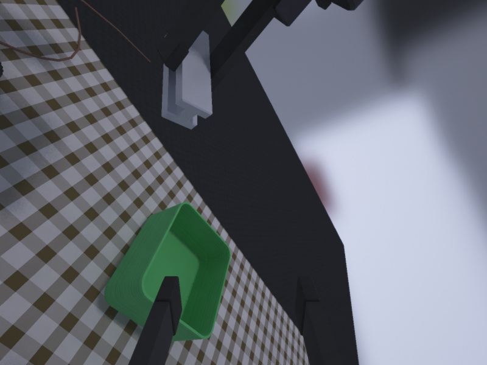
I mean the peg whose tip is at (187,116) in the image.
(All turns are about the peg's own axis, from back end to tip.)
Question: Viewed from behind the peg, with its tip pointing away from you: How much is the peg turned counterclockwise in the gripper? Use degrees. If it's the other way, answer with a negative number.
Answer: -6
